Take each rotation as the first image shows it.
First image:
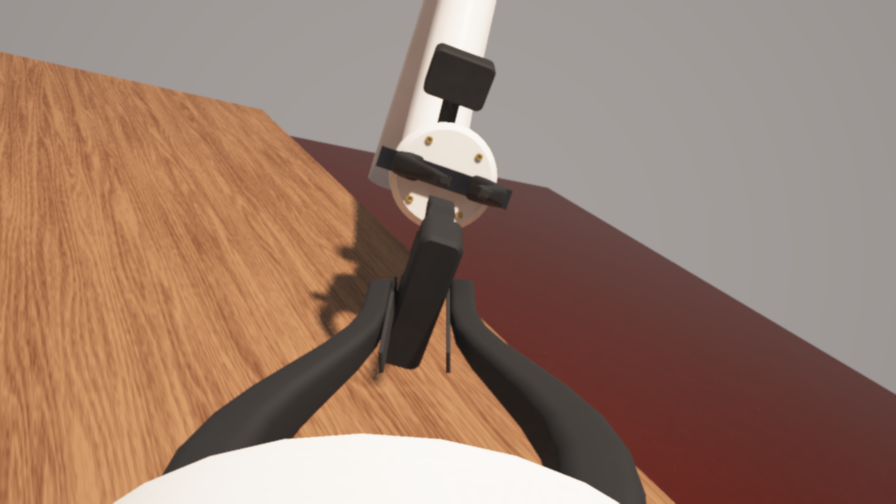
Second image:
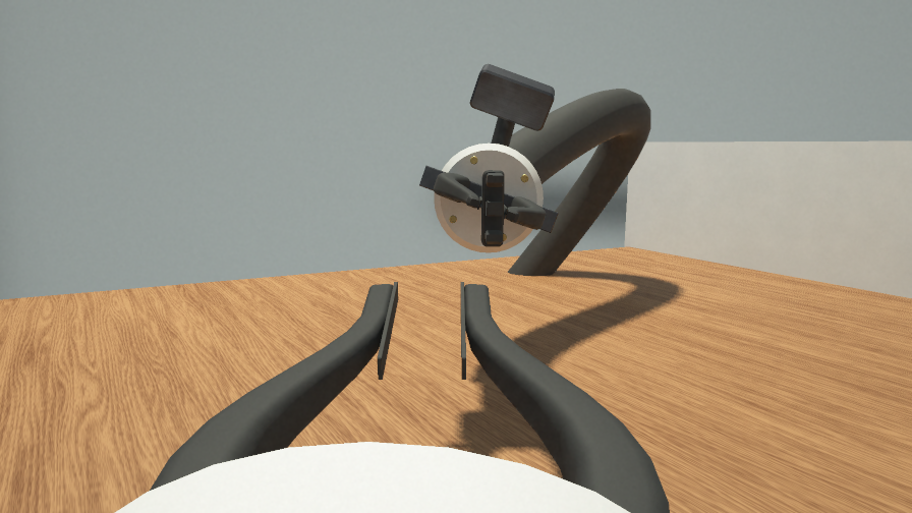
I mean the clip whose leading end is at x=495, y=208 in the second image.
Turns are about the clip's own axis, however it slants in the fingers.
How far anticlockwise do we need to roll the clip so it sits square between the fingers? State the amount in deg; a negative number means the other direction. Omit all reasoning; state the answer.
19

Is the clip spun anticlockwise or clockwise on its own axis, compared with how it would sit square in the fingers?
Clockwise
